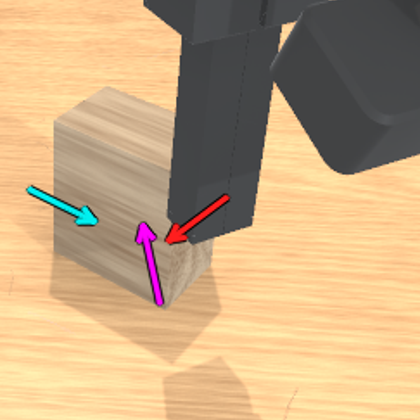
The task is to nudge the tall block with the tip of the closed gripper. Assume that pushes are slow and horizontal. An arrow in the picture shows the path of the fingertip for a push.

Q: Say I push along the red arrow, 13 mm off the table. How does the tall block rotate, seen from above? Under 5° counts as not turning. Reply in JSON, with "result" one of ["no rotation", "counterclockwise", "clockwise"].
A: {"result": "clockwise"}
